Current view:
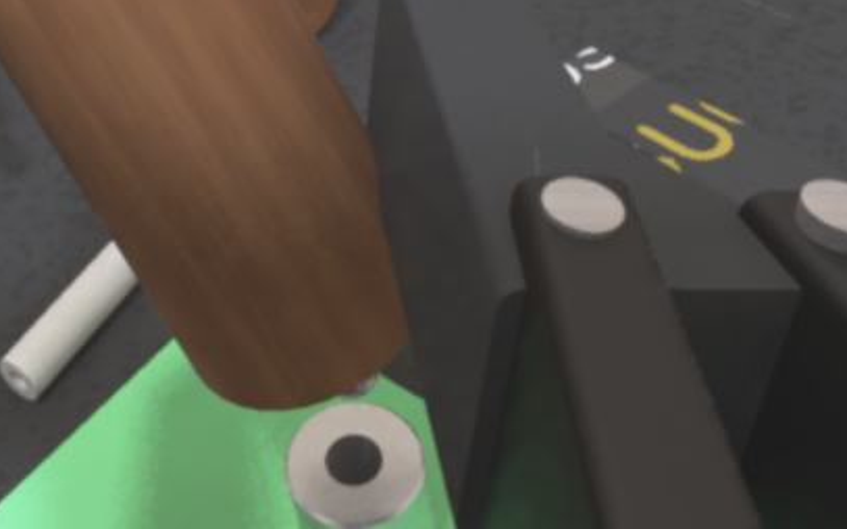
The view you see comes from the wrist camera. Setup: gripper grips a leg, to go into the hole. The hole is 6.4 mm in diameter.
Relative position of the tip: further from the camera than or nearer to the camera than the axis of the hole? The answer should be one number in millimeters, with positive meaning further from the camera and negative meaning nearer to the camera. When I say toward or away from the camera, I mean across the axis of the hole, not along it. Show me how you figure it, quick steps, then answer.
Tip at [355, 376], hole at [353, 459]
Gap along the axis ≈ 11.9 mm
Pushed straight in, it lands at [370, 449]
Its miss has a component of 6.6 px further from the camera
Scale that way ≈ 8.06 px/mm
Offset = 6.6 / 8.06 = 0.8 mm
=> 0.8

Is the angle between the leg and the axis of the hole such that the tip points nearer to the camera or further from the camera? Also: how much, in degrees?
Nearer, 1°

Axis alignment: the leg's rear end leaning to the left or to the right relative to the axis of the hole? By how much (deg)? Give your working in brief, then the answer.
Tip at [355, 376]
30 mm back along its center line: [236, 175]
If it were straight, that would be at [308, 158]
The difference has a component of 74.0 px to the left
At about 10.49 px/mm, that's 74.0 / 10.49 = 7.1 mm
Its rear end leans asin(7.1 / 30) = 14° that way, so its tip points to the right
=> Left, 14°

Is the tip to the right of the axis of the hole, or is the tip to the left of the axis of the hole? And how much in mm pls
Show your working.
Tip at [355, 376], hole at [353, 459]
Gap along the axis ≈ 11.9 mm
Pushed straight in, it lands at [370, 449]
Its miss has a component of 18.9 px to the right
Scale that way ≈ 9.02 px/mm
Offset = 18.9 / 9.02 = 2.1 mm
=> Right, 2.1 mm
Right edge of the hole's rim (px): [382, 454]
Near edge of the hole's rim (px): [359, 485]
